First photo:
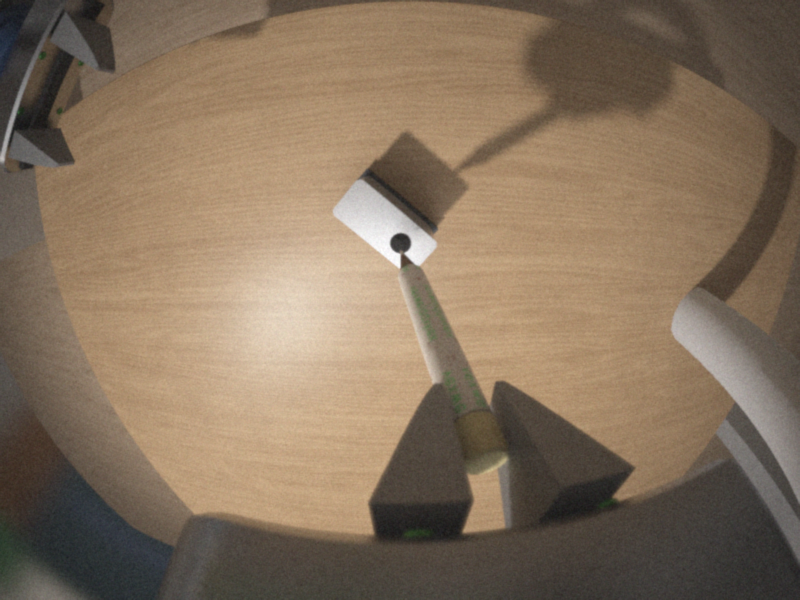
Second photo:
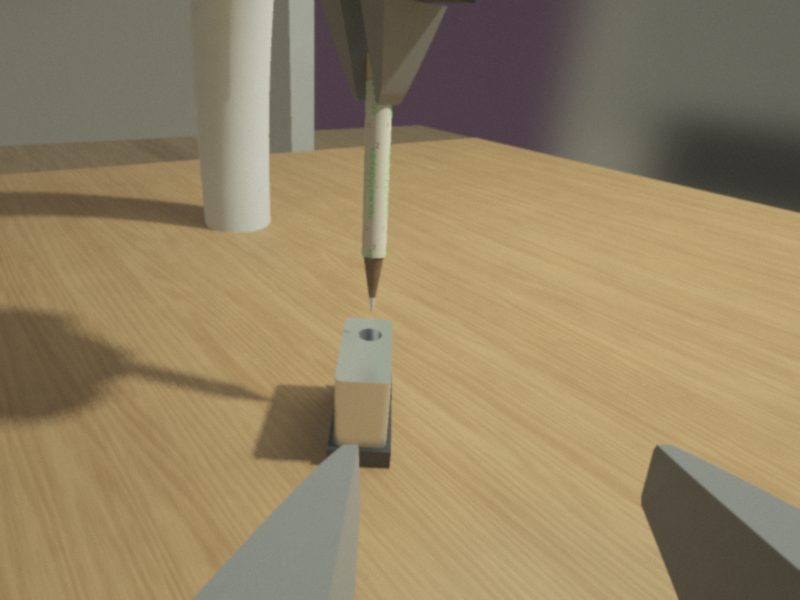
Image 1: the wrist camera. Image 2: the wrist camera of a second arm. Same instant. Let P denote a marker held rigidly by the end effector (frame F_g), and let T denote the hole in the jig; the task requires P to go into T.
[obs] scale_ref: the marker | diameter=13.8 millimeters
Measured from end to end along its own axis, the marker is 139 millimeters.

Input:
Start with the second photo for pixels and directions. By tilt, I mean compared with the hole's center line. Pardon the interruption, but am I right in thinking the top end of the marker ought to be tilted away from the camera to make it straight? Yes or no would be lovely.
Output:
No
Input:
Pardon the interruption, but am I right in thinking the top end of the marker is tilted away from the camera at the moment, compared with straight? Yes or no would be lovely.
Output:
Yes
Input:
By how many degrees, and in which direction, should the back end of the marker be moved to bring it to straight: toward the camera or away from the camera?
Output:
12°, toward the camera
